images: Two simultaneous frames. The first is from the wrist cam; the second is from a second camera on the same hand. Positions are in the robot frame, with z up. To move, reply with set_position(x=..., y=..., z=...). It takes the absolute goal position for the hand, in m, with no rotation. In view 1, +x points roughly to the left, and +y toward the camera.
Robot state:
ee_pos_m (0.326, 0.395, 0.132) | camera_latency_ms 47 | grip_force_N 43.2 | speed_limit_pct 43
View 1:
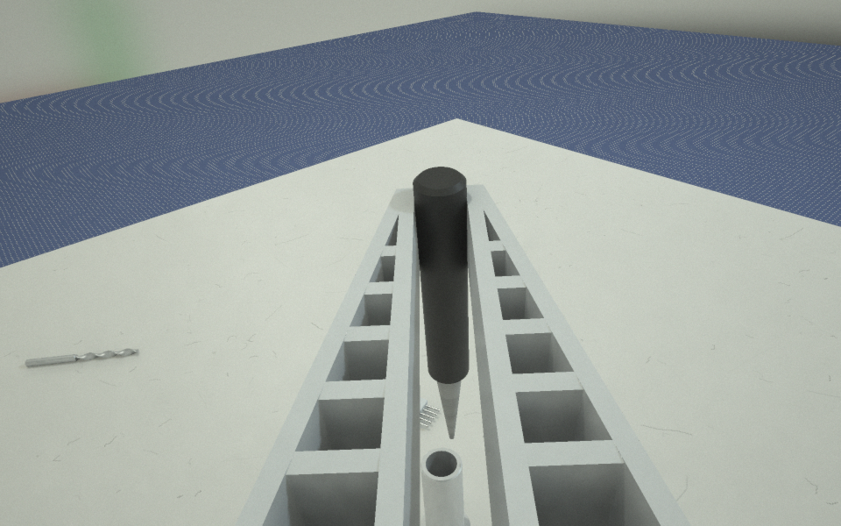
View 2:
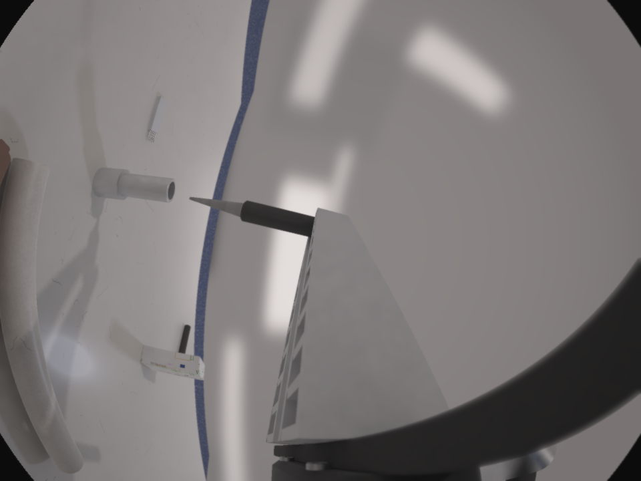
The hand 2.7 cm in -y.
set_position(x=0.326, y=0.368, z=0.132)
